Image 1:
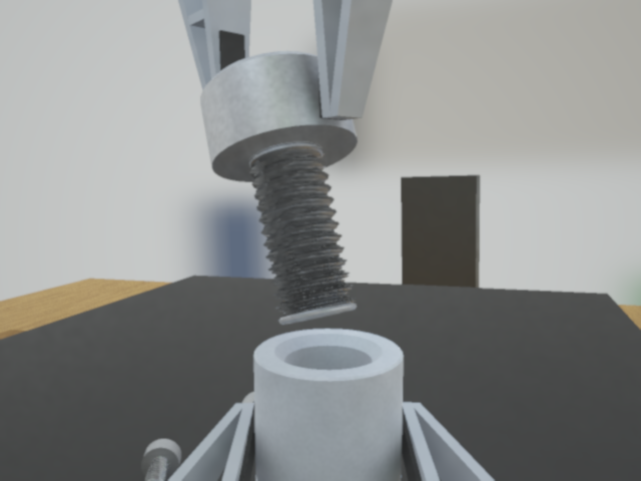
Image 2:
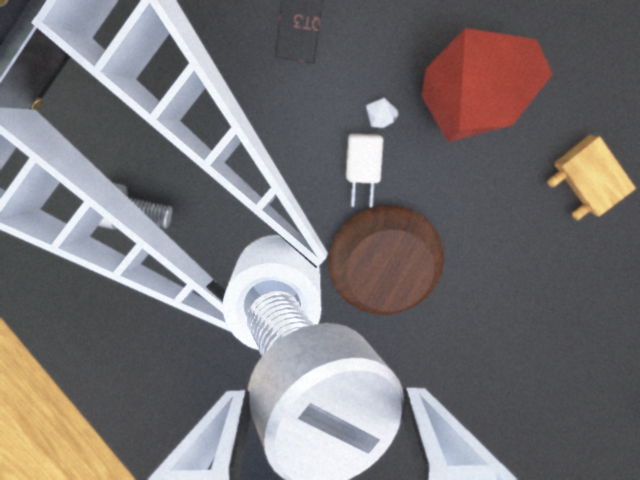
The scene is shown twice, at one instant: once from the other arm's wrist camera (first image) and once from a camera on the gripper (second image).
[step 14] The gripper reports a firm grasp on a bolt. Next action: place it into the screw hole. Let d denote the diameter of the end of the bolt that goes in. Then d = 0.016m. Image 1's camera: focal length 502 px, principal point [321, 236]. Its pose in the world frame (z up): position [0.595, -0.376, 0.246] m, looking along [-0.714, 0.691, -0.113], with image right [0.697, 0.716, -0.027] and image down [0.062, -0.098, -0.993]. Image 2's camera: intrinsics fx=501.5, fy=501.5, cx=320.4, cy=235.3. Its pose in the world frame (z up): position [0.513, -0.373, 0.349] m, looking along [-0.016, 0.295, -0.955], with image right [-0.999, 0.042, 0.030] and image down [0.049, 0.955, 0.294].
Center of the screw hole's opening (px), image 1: [328, 349]
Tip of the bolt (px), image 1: [318, 317]
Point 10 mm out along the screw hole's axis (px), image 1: [328, 300]
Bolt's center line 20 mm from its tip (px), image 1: [298, 218]
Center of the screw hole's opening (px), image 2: [271, 309]
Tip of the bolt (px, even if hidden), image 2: [273, 314]
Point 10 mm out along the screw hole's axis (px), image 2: [269, 325]
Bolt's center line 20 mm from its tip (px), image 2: [295, 351]
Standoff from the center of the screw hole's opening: 6.8 mm
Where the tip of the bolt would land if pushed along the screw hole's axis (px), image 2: [274, 304]
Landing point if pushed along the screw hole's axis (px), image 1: [318, 350]

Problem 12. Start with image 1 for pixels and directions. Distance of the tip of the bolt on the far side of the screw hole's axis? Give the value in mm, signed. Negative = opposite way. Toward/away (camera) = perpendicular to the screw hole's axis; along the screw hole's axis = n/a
-0.5

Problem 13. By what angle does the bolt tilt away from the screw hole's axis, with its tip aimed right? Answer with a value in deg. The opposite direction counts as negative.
12

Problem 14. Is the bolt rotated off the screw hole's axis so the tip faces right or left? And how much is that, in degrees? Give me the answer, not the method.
12° right

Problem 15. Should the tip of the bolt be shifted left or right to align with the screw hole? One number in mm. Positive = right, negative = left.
1.9

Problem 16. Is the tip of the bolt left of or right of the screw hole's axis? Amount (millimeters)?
1.9 mm left

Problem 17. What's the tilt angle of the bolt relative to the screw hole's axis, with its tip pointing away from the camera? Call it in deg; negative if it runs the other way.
-17

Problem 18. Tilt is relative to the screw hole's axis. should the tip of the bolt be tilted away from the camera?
yes

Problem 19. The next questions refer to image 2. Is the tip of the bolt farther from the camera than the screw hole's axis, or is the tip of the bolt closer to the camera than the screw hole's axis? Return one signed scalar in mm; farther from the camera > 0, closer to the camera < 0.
-1.9

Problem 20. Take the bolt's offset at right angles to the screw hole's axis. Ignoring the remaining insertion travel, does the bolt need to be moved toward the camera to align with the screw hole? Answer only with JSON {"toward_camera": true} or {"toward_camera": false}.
{"toward_camera": false}

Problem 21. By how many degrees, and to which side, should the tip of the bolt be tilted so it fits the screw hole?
20° to the right
